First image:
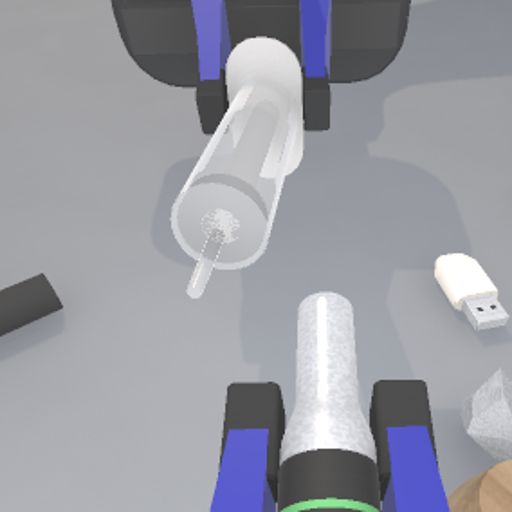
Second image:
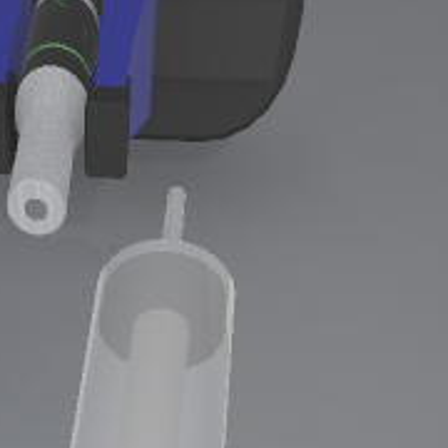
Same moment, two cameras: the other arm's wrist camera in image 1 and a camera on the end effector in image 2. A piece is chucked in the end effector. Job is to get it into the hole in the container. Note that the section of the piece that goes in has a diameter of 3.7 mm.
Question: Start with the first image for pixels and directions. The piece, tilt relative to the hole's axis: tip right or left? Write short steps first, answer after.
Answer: Tip at [194, 293]
50 mm back along its center line: [239, 180]
If it were straight, that would be at [223, 160]
The difference has a component of 16.7 px right
At about 3.77 px/mm, that's 16.7 / 3.77 = 4.4 mm
Its rear end leans asin(4.4 / 50) = 5° that way, so its tip points left
Answer: Left

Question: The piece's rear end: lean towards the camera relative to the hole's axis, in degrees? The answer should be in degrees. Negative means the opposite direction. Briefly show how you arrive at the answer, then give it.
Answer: Tip at [194, 293]
50 mm back along its center line: [239, 180]
If it were straight, that would be at [223, 160]
The difference has a component of 16.6 px farther from the camera
At about 3.33 px/mm, that's 16.6 / 3.33 = 5.0 mm
Its rear end leans asin(5.0 / 50) = 6° that way, so its tip points closer to the camera
Answer: -6

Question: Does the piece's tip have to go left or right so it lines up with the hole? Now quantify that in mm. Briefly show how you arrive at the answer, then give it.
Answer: Tip at [194, 293], hole at [325, 310]
Gap along the axis ≈ 0.9 mm
Pushed straight in, it lands at [193, 296]
Its miss has a component of 132.8 px left
Scale that way ≈ 4.97 px/mm
Offset = 132.8 / 4.97 = 26.7 mm
Answer: Right, 26.7 mm
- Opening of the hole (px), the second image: [36, 209]
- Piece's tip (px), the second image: [177, 193]
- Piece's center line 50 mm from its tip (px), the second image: [150, 423]
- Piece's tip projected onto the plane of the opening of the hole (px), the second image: [177, 190]

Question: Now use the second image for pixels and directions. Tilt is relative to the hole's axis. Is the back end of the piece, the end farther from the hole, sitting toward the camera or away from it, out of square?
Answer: Away from it

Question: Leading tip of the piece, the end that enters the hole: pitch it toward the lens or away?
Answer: Away
